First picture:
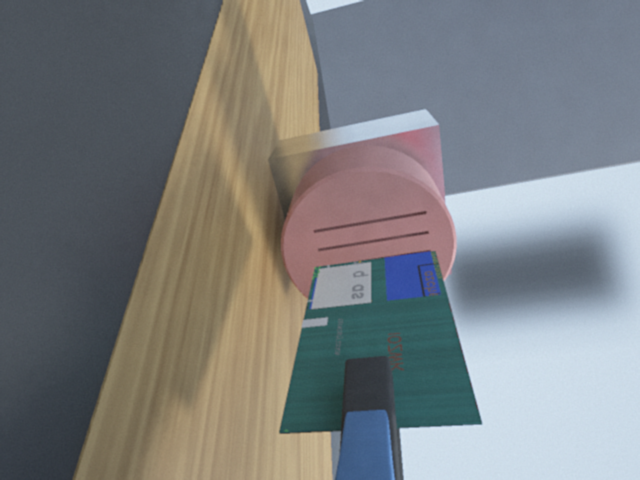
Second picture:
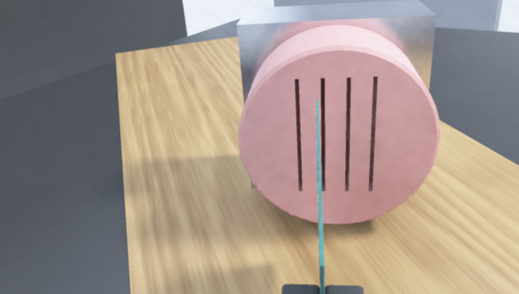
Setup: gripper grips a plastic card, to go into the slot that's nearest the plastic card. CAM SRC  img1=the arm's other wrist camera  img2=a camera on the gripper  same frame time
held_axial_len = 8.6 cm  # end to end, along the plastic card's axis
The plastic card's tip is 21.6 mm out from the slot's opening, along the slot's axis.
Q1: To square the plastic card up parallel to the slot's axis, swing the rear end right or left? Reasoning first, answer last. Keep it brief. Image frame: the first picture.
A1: Tip at (373, 259)
50 mm back along its center line: (374, 336)
If it were straight, that would be at (380, 334)
The difference has a component of 6.4 px left
At about 2.96 px/mm, that's 6.4 / 2.96 = 2.2 mm
Its rear end leans asin(2.2 / 50) = 3° that way, so its tip points right
Answer: Right
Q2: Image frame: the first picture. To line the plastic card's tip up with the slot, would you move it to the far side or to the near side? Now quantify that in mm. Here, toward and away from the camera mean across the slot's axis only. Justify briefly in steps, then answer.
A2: The first picture: tip at (373, 259), slot at (372, 241)
The second picture: tip at (318, 162), slot at (323, 138)
Let g be the gap along the axis, d the offset away from the first picture's camera, and s the offset to the right in the first picture
s ≈ -0.2 mm
In the first picture it looks 8.2 mm out along the axis: 0.47 g + 0.88 d = 8.2
In the second picture it looks -2.3 mm across the axis (right is positive): 1.0 d + 0.09 s = -2.3
Solving: g = 21.7 mm, d = -2.3 mm
Answer: 2.3 mm to the far side
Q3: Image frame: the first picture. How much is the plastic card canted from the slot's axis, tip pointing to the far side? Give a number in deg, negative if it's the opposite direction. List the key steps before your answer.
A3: If it were straight, the plastic card would be seen about 31° from end-on
It's seen about 32° from end-on
Its rear end leans 32 - 31 = 1° to the far side, so its tip points to the near side
Answer: -1
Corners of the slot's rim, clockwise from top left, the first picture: (319, 248), (427, 230), (427, 234), (319, 251)
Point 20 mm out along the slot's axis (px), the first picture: (374, 262)
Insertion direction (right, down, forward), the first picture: [0.07, -0.48, 0.88]
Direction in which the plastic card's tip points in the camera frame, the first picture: [0.11, -0.49, 0.86]
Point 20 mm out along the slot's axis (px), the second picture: (323, 159)
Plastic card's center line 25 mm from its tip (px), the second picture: (319, 199)
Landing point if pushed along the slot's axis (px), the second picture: (317, 138)
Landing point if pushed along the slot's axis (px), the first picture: (371, 237)
